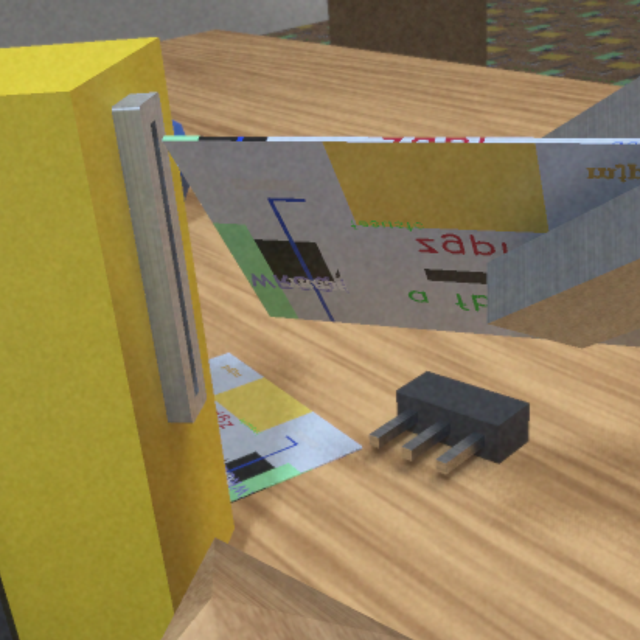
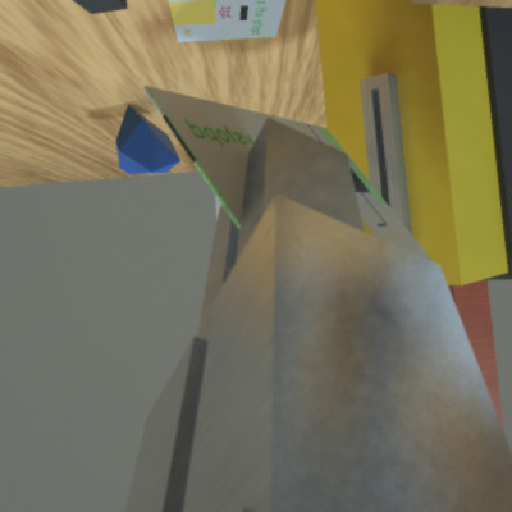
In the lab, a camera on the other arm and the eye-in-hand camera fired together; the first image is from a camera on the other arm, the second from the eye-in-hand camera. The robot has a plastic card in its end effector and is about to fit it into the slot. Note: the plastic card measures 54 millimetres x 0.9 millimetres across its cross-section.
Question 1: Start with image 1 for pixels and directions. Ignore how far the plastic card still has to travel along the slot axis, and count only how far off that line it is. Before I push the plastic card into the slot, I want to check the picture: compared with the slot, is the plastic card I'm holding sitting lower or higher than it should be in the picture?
higher

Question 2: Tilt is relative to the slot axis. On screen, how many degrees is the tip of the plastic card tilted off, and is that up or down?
4°, up

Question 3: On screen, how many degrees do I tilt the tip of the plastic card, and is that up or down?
4°, down

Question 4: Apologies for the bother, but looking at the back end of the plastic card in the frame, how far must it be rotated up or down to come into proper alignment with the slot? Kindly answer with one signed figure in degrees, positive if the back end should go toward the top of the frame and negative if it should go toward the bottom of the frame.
+4°

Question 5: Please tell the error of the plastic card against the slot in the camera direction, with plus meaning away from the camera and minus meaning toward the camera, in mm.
-6.2 mm

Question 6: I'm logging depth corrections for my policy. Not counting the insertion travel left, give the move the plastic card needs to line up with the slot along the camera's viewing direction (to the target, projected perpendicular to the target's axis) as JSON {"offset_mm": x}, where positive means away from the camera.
{"offset_mm": 6.2}

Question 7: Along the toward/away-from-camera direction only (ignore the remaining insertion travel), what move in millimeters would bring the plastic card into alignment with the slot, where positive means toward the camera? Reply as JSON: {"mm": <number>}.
{"mm": -6.2}

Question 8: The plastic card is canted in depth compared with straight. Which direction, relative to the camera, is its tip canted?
Away from the camera

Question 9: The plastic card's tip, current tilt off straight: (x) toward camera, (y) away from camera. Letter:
y

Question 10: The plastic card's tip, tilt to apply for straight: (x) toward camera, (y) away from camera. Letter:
x

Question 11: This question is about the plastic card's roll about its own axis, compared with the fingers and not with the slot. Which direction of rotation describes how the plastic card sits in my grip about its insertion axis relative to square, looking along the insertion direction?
Clockwise

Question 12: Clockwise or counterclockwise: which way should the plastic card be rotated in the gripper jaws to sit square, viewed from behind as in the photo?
Counterclockwise

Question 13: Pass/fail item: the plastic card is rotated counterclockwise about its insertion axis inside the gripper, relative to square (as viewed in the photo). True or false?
False

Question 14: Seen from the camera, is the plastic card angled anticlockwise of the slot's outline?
Yes

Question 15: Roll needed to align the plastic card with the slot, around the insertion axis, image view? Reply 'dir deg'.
cw 34

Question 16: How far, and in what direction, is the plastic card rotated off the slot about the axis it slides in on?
34 degrees counterclockwise
